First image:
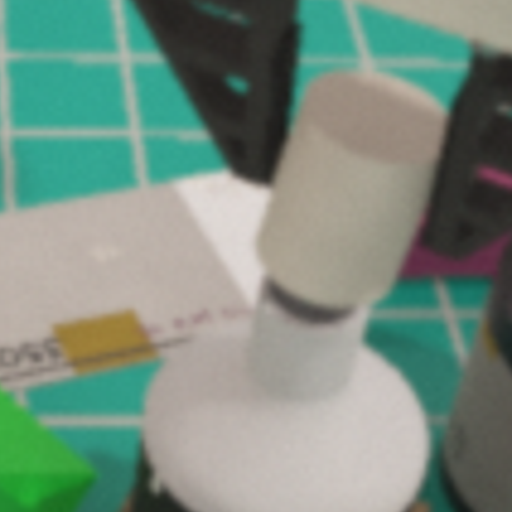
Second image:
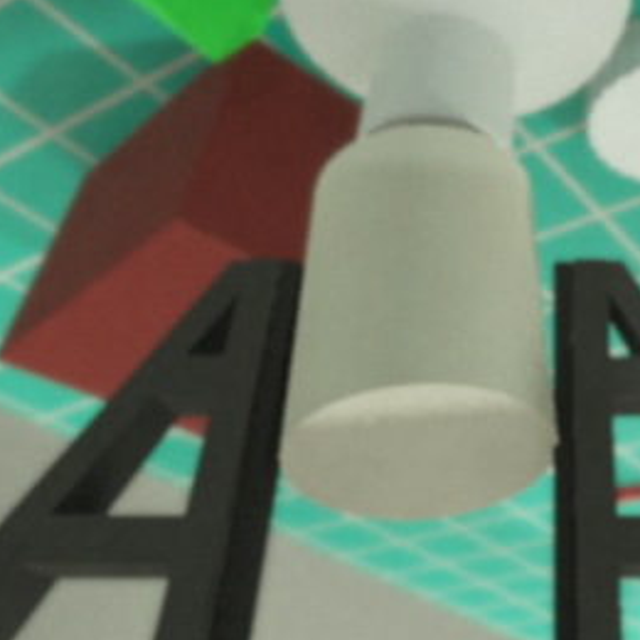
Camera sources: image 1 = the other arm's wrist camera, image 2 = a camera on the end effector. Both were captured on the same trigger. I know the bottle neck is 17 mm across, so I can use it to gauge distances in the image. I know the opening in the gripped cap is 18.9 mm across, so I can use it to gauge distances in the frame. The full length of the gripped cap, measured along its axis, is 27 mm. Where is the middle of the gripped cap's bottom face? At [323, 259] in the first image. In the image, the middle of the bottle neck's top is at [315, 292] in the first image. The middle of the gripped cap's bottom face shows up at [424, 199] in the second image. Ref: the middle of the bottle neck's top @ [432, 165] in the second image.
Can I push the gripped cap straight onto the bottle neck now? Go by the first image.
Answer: No. Swing the gripped cap's rear end 6° to the left, pivoting on its leading end. Move the gripped cap 1.4 mm toward the viewer. Then slide it straight on.
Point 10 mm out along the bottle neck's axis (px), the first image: [326, 243]
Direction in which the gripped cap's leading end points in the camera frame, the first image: [-0.18, 0.72, 0.67]
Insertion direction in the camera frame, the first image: [-0.06, 0.73, 0.68]
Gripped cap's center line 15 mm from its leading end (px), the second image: [423, 324]
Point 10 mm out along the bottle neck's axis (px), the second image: [422, 242]
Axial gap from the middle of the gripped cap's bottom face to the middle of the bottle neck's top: 5.7 mm
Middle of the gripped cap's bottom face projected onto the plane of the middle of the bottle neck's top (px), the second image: [430, 157]
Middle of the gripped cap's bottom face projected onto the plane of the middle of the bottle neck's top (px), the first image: [317, 286]
